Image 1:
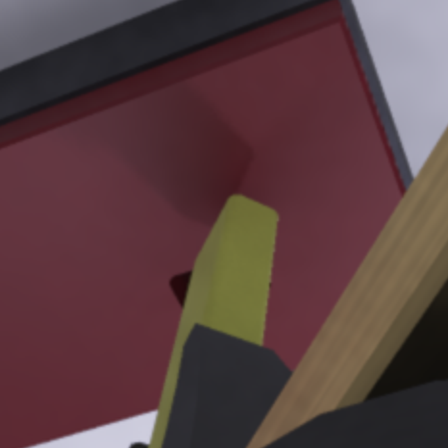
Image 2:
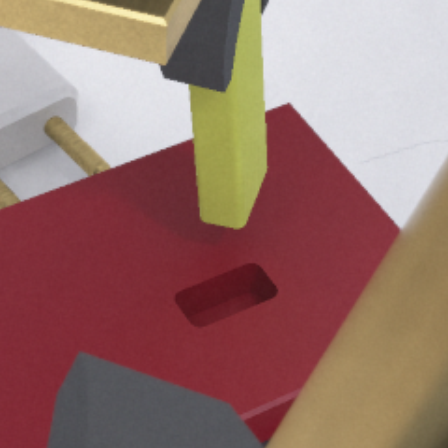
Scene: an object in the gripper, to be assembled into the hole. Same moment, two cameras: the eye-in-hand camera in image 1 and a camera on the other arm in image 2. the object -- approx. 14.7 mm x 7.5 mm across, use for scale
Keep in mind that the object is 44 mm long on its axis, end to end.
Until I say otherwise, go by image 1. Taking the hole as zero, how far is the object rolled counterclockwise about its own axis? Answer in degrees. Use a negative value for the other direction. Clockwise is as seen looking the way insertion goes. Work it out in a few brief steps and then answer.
Across its tip, its midline runs from (218, 229) to (253, 244)
Matched to the hole, that would run from (228, 221) to (243, 252)
So it's rolled about 43° counterclockwise
Answer: 43

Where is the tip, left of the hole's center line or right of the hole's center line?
Right

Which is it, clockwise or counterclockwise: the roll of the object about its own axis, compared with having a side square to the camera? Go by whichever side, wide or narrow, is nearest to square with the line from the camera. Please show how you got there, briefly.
Across its tip, its midline runs from (218, 229) to (253, 244)
Square to the camera, that would run from (216, 233) to (255, 240)
So it's rolled about 15° clockwise
Answer: Clockwise

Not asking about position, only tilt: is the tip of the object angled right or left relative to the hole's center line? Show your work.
Tip at (236, 237)
20 mm back along its center line: (218, 328)
If it were straight, that would be at (230, 324)
The difference has a component of 11.1 px left
At about 8.09 px/mm, that's 11.1 / 8.09 = 1.4 mm
Its back end leans asin(1.4 / 20) = 4° that way, so its tip points right
Answer: Right

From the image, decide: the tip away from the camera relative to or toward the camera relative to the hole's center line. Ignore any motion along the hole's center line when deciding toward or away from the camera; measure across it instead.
Toward

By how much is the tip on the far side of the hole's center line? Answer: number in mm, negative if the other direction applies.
-14.1
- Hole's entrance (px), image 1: (220, 283)
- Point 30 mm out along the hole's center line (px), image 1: (207, 419)
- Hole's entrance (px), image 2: (226, 294)
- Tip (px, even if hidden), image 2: (234, 195)
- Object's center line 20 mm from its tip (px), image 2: (228, 106)
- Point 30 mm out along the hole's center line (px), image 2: (230, 155)
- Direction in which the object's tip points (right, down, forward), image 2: [0.05, 0.70, 0.71]
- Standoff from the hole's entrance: 7.7 mm
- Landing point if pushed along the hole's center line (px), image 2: (233, 228)
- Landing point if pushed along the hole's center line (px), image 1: (238, 209)

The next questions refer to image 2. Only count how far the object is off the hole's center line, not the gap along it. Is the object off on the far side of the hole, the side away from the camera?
Yes

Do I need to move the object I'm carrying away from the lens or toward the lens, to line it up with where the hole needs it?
I need to move it toward the lens.
